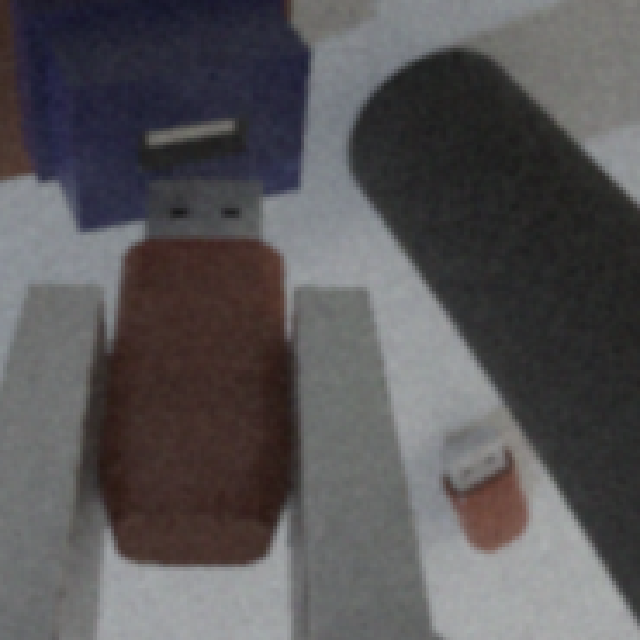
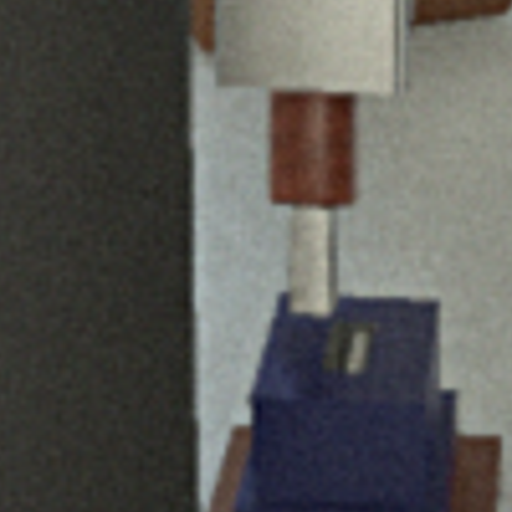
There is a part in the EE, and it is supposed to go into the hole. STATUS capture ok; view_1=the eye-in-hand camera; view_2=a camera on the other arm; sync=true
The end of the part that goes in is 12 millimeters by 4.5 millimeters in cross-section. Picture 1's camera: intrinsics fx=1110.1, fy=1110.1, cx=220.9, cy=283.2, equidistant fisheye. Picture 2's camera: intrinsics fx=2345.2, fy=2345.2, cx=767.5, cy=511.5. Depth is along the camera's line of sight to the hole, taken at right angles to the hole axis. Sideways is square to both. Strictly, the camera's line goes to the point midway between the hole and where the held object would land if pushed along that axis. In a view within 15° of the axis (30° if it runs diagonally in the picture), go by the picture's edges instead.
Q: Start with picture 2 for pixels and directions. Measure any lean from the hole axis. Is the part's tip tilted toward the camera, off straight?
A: Yes.
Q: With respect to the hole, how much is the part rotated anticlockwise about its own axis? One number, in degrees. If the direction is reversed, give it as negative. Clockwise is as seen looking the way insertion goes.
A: +2
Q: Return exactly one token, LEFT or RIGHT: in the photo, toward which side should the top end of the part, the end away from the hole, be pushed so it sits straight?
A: LEFT
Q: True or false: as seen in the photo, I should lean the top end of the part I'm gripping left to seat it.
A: True
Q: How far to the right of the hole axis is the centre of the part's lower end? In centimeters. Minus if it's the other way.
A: -0.4
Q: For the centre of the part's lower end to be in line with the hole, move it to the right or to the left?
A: right
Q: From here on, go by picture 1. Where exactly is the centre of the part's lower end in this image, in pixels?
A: (206, 195)
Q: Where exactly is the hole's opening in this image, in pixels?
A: (193, 143)
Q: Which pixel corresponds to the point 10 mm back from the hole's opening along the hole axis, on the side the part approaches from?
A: (225, 198)
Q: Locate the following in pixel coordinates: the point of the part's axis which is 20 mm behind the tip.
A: (200, 327)
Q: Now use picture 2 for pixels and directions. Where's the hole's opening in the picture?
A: (349, 345)
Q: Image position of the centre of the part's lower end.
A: (313, 310)
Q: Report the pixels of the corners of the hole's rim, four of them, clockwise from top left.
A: (333, 320), (376, 322), (366, 372), (321, 370)
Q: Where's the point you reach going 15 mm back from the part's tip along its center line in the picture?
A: (315, 175)
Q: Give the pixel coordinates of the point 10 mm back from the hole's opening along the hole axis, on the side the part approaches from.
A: (347, 265)
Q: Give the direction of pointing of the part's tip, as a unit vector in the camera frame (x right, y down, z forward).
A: [-0.05, 0.98, 0.18]
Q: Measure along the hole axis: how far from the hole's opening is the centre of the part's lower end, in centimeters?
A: 0.4 cm
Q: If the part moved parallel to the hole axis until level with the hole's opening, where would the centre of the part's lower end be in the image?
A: (314, 344)
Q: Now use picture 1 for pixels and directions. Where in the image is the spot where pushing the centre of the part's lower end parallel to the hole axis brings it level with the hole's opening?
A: (193, 172)
